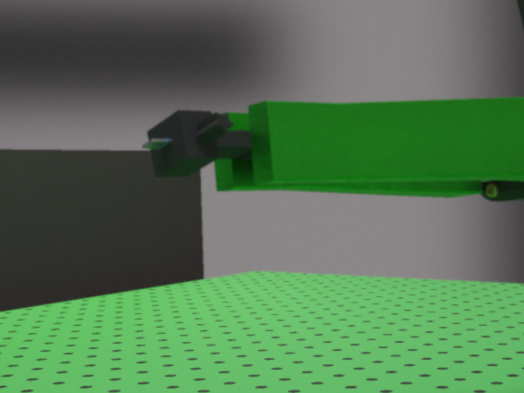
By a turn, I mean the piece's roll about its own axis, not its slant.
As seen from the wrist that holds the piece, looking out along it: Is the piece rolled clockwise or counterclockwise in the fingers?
Clockwise
